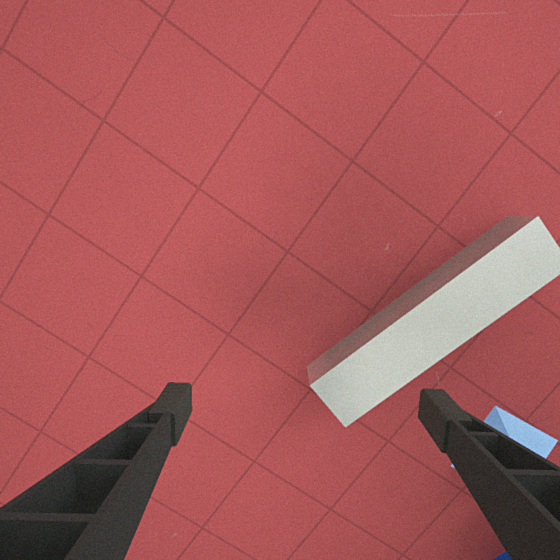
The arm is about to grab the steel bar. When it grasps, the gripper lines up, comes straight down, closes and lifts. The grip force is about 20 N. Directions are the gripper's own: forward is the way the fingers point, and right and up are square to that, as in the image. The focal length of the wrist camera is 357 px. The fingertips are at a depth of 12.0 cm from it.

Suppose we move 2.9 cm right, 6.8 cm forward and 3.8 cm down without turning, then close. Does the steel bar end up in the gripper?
No
